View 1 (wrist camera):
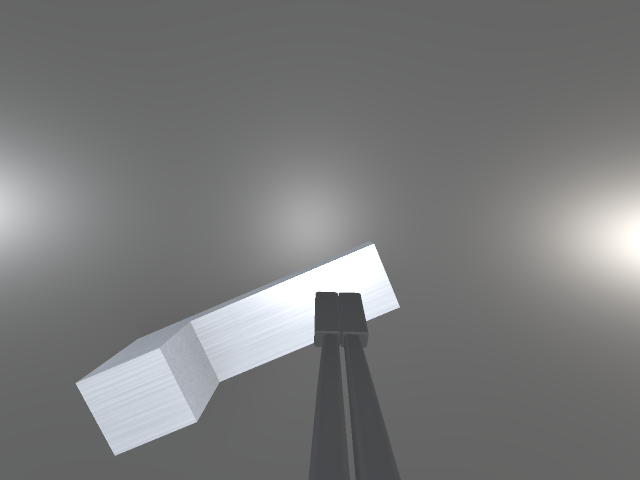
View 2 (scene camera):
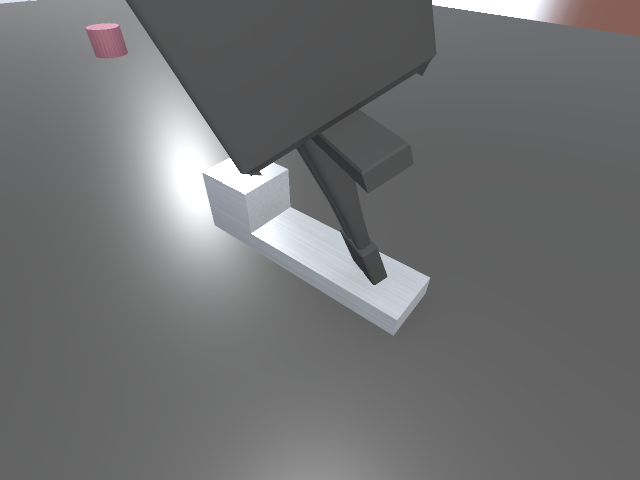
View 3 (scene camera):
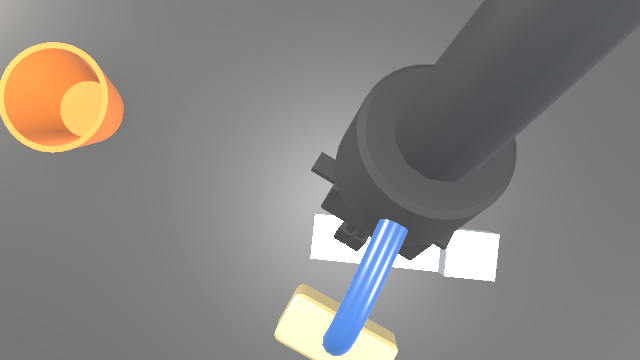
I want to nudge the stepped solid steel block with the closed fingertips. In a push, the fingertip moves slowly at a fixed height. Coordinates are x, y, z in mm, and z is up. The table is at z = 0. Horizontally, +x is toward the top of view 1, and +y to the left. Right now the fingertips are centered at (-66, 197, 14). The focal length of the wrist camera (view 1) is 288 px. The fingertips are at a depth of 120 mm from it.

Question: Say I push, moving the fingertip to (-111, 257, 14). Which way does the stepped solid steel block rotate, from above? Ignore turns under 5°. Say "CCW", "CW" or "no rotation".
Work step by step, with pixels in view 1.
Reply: The push goes from (337, 298) to (196, 401).
In view 1, it goes mostly left.
The center of mass is at (225, 344).
The push's line passes below the center of mass.
Pushing left, below the center of mass, turns it clockwise.
Answer: CW

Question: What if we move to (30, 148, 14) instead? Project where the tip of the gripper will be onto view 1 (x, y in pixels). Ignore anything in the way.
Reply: (465, 55)

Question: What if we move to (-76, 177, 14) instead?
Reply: (384, 323)

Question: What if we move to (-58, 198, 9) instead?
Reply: (334, 277)

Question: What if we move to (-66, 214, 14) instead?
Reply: (296, 299)

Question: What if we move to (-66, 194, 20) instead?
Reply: (345, 303)

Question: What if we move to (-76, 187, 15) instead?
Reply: (360, 322)
